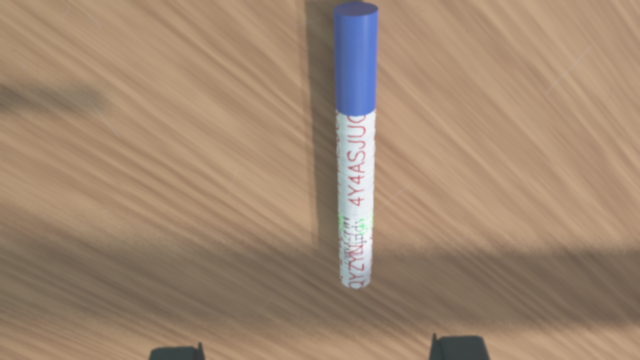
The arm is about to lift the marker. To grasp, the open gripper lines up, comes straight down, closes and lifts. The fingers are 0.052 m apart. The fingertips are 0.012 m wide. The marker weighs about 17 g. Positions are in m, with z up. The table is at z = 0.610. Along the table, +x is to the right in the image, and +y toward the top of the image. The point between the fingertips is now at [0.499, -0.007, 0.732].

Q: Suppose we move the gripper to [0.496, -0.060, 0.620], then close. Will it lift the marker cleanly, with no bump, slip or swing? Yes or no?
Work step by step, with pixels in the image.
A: Open fingertips: [248, 216] and [359, 212]
Their height above the table: 0.010 m
Way in: a finger hits the marker at [361, 230].
Answer: No
